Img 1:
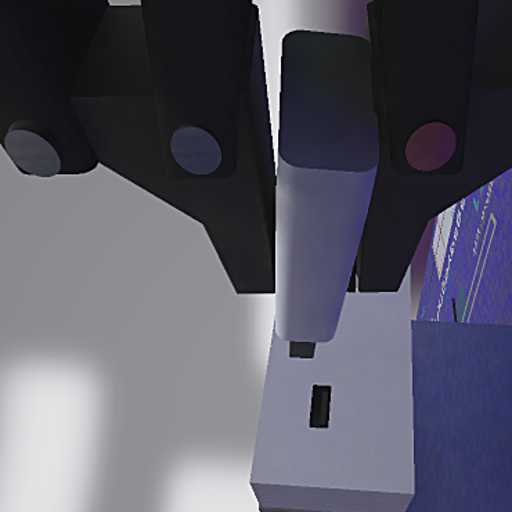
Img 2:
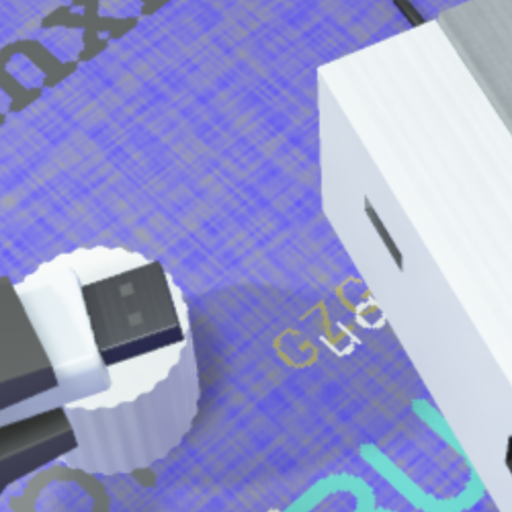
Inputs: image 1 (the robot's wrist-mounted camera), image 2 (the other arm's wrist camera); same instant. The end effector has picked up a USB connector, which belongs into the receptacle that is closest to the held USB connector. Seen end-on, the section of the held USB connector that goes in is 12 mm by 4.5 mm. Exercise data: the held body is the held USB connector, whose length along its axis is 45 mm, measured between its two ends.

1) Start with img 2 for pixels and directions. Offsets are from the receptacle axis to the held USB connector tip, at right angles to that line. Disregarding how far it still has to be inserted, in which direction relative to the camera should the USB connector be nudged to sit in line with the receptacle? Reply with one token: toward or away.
away
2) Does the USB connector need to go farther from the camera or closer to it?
Farther from the camera, by 1.7 mm.
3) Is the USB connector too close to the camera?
Yes.
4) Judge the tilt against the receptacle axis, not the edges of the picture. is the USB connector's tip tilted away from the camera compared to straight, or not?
no
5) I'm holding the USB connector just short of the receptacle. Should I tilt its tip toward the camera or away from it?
Away from the camera.
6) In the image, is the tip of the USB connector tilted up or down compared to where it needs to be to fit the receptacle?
down
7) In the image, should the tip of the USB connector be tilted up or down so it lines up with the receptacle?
up
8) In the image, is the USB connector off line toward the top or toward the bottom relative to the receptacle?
Toward the top
